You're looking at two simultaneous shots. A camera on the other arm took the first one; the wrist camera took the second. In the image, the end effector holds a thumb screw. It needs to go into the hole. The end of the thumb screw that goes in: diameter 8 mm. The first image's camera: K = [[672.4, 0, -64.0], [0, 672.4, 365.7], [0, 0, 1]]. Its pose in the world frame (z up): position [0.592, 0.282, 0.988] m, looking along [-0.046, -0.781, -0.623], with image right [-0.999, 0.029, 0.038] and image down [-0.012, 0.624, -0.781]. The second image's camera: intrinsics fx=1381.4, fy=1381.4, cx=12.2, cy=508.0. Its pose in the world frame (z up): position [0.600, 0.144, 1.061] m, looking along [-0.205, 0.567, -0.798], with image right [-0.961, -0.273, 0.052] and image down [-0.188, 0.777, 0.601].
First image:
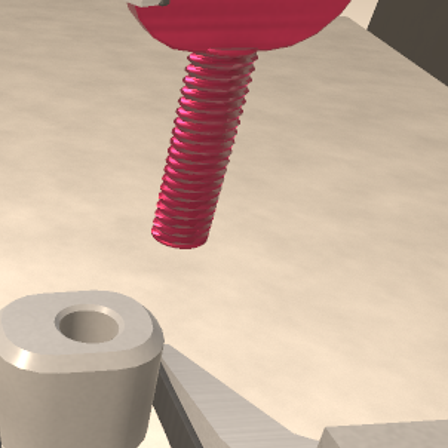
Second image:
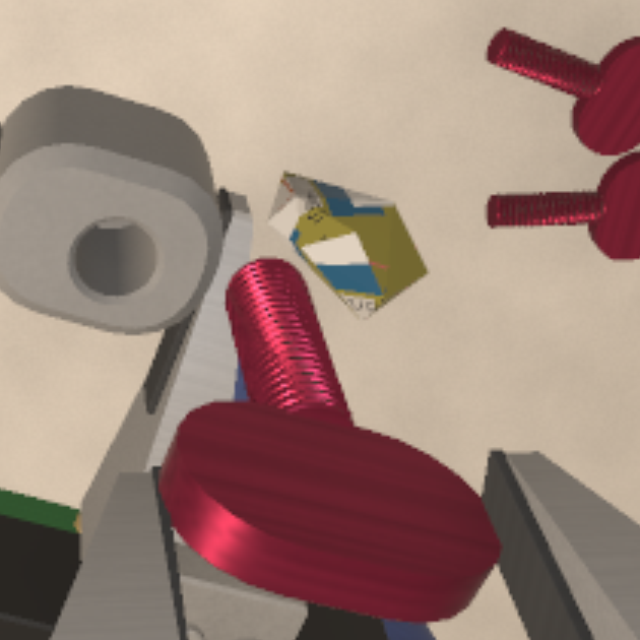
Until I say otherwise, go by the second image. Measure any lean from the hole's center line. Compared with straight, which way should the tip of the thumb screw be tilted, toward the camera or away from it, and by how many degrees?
Away from the camera, 2.4°

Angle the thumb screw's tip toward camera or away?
away

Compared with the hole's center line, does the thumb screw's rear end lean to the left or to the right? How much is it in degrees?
Right, 1.4 degrees

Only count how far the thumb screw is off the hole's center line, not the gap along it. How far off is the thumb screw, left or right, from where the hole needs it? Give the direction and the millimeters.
14 mm right

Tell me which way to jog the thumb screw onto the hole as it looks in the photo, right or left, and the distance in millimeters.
Left, 14 millimeters

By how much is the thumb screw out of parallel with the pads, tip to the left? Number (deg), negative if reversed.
0.0
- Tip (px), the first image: (178, 236)
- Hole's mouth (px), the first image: (89, 322)
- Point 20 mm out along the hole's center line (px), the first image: (102, 192)
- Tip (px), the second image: (265, 292)
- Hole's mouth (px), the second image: (116, 261)
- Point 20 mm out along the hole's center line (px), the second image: (121, 356)
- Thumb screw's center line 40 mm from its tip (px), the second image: (341, 556)
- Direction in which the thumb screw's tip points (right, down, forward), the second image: [0.01, -0.61, 0.79]
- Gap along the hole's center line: 10 mm
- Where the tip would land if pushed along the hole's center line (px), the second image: (254, 248)
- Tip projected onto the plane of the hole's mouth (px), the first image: (167, 296)
